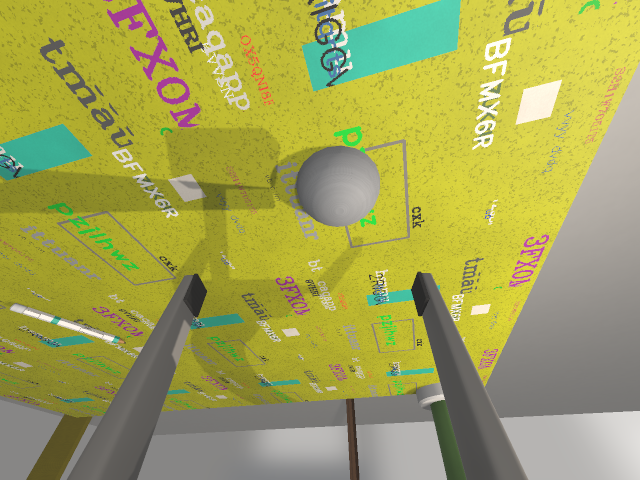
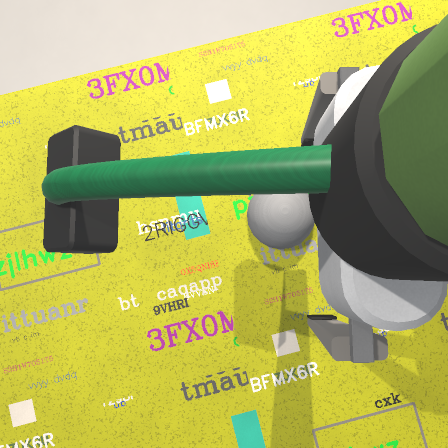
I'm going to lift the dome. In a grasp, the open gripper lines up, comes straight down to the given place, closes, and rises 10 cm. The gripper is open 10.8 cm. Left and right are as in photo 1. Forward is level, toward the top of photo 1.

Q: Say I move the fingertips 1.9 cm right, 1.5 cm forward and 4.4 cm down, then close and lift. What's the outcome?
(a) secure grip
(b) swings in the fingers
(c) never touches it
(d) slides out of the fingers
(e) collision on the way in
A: d

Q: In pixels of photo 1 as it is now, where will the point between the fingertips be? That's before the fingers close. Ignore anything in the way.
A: [342, 205]

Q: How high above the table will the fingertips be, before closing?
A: 2.2 cm
